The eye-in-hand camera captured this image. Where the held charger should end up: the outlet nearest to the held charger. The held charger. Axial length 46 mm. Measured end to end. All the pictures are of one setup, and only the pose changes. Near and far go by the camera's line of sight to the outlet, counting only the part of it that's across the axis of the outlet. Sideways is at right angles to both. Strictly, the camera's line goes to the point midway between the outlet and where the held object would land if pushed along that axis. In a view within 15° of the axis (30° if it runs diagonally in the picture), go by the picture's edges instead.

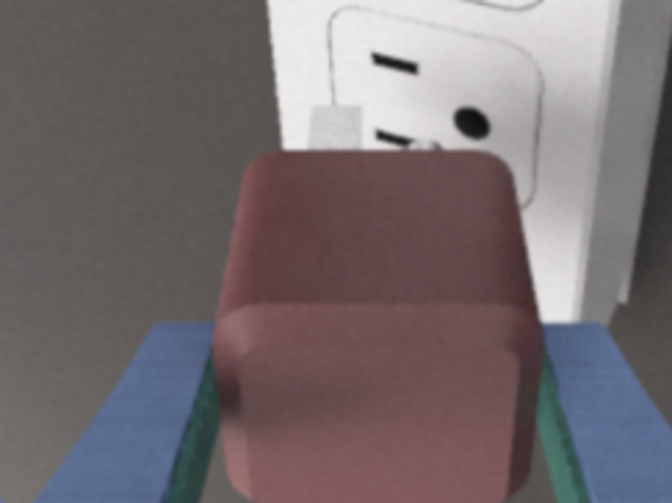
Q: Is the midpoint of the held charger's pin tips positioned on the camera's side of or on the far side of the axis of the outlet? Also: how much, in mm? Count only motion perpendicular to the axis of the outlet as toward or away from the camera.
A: far side, 1.2 mm
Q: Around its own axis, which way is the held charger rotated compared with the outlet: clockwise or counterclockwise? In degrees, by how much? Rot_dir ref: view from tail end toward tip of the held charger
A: 0 degrees

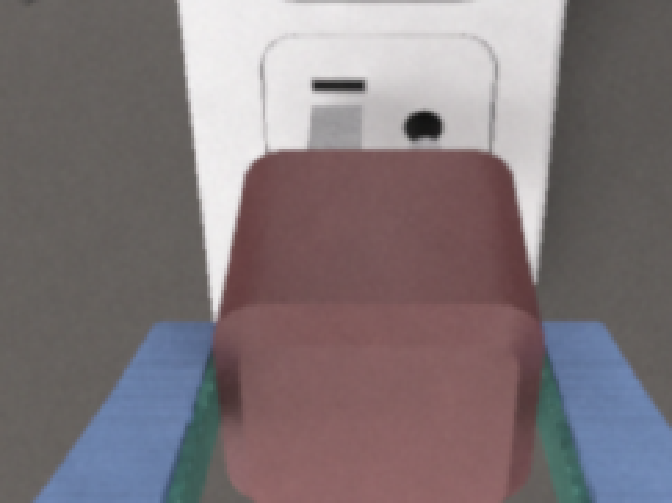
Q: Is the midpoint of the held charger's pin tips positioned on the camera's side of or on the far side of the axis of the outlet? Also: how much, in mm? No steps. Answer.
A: 0.0 mm
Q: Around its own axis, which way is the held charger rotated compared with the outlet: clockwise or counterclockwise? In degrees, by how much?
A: 0 degrees

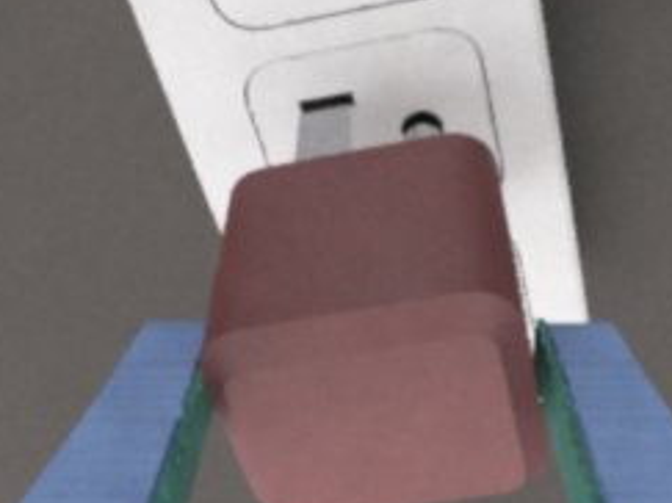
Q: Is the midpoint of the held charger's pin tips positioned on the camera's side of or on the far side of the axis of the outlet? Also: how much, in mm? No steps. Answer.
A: camera's side, 0.2 mm
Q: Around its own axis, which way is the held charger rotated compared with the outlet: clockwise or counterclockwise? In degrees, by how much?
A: 0 degrees

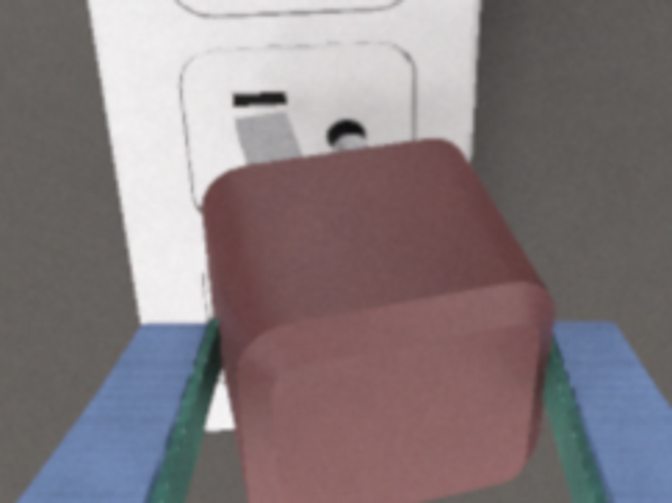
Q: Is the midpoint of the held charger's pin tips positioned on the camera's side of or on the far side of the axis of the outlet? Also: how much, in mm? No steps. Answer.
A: camera's side, 1.7 mm
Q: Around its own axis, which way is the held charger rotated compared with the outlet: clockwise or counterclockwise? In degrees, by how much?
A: 0 degrees

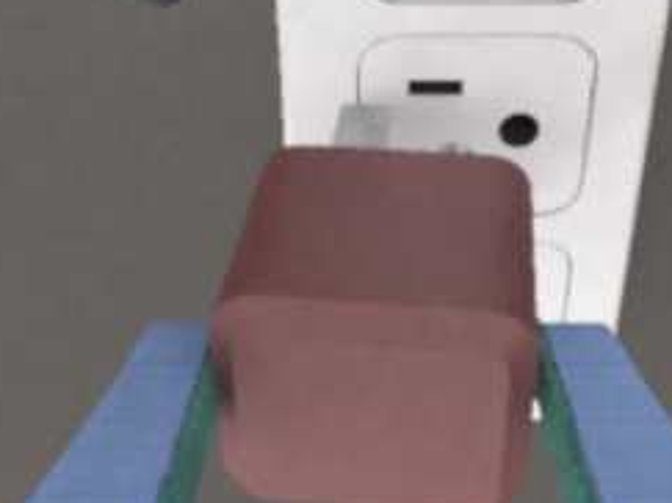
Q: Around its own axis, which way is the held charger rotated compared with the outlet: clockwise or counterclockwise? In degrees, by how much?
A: 0 degrees

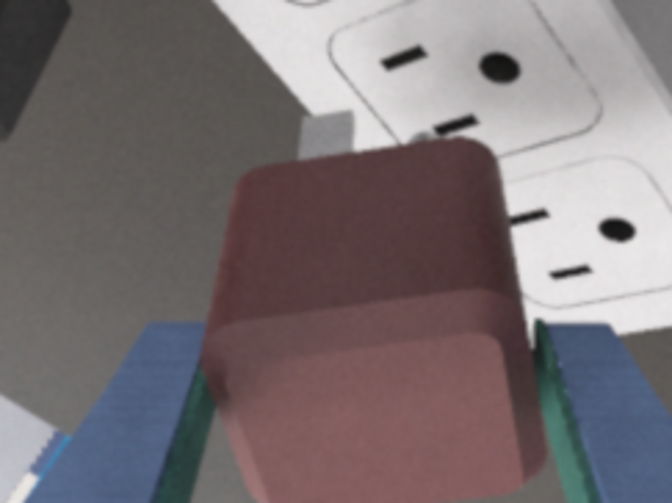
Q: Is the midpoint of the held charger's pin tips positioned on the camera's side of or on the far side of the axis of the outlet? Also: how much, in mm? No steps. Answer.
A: far side, 5.7 mm
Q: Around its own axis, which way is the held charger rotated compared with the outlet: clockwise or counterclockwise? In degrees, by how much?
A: clockwise, 24 degrees

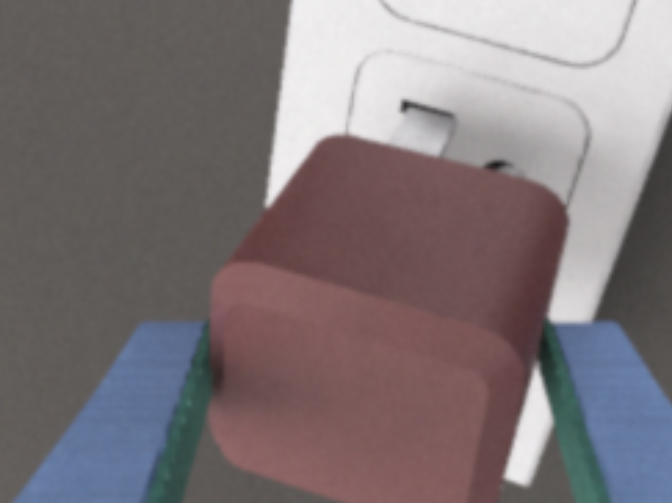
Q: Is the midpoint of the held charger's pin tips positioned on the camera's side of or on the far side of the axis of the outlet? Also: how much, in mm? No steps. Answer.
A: camera's side, 1.2 mm
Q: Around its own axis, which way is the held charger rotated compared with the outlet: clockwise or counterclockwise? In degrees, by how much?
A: counterclockwise, 4 degrees

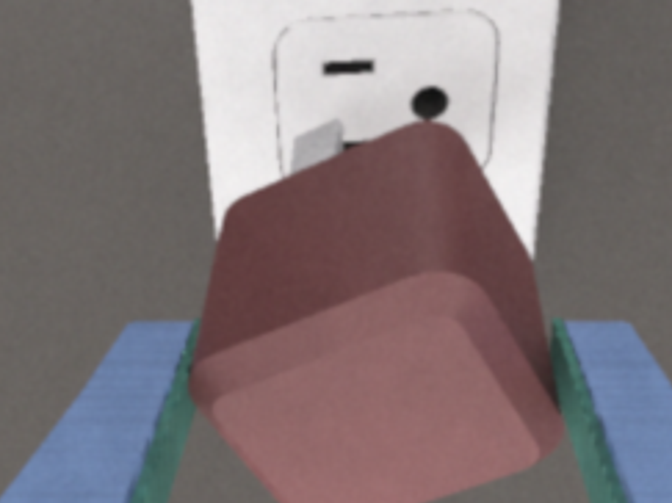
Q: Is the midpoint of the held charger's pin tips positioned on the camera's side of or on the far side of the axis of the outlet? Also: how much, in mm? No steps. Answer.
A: camera's side, 0.6 mm
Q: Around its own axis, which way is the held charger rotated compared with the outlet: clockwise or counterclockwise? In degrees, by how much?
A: counterclockwise, 27 degrees
